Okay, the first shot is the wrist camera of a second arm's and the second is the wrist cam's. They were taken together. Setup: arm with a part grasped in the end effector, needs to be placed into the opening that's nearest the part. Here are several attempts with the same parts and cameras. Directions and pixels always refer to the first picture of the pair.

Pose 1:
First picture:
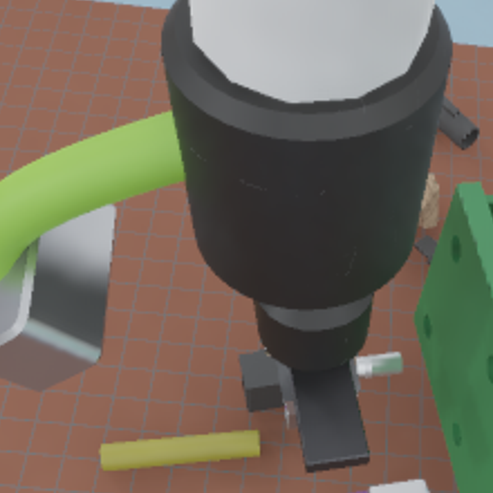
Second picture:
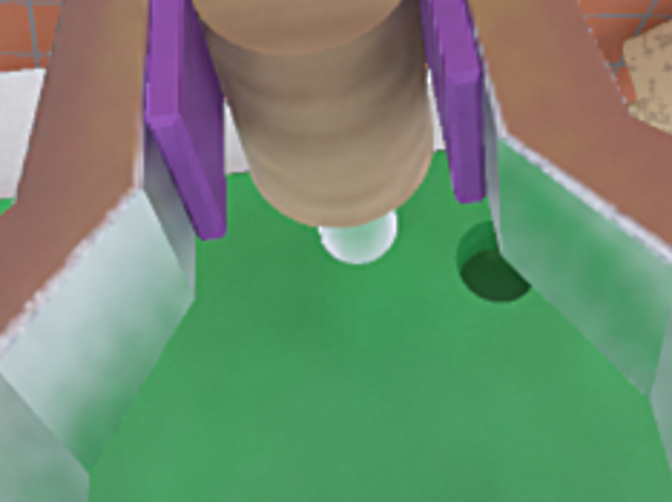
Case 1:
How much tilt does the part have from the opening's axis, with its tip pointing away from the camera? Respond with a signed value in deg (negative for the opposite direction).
-2
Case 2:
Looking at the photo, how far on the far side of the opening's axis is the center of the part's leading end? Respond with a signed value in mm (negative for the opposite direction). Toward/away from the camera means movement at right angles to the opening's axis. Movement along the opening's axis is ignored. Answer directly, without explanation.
-7

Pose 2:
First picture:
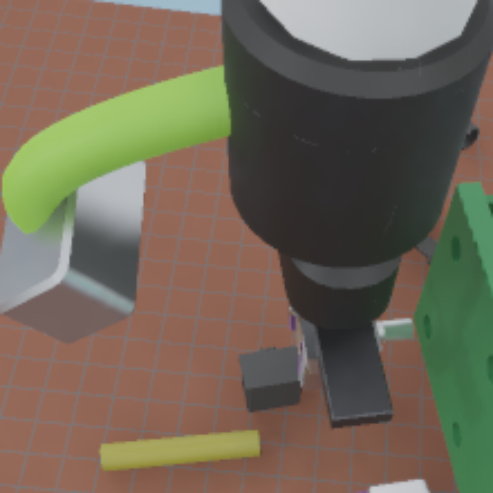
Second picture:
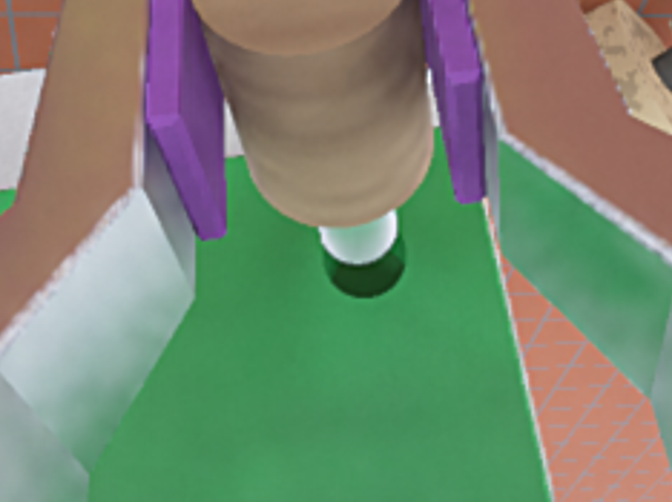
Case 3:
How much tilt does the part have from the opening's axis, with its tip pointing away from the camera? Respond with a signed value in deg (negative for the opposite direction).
0
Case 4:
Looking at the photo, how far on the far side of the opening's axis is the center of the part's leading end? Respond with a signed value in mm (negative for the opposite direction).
0

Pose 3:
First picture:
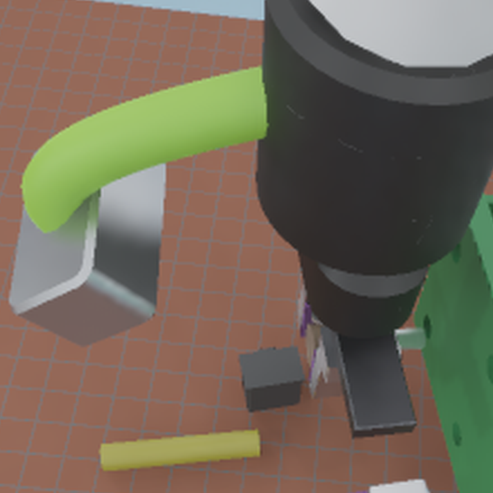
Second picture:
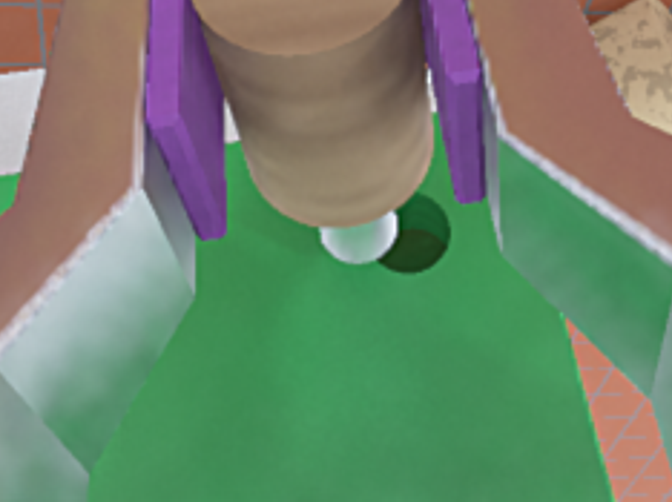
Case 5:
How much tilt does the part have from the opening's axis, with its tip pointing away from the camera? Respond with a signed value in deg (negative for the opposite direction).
2
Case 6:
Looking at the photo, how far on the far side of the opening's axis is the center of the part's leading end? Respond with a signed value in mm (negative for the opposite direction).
-3

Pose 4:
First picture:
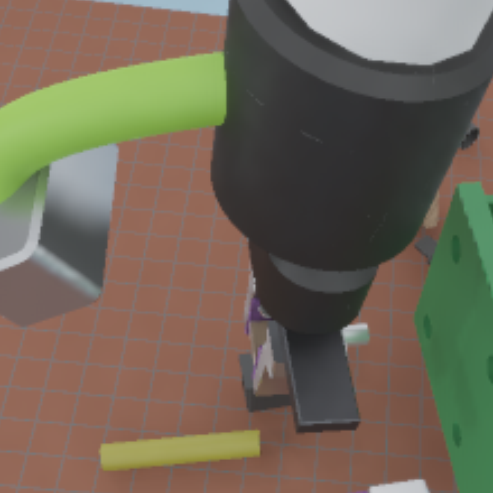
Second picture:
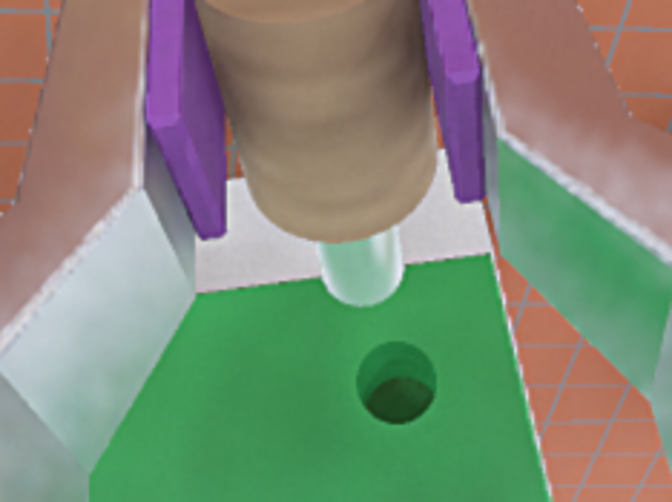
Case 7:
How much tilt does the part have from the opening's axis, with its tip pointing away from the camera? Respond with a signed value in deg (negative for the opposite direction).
0
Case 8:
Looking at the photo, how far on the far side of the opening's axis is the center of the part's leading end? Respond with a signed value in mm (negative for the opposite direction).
-2
